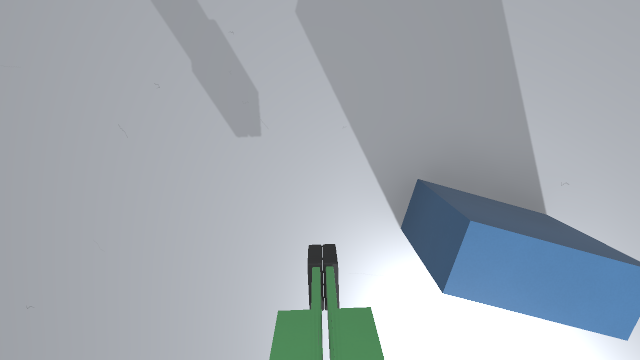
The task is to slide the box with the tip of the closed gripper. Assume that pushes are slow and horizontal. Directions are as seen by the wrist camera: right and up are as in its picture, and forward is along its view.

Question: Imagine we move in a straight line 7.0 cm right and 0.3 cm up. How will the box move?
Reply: It slides along with almost no turn.
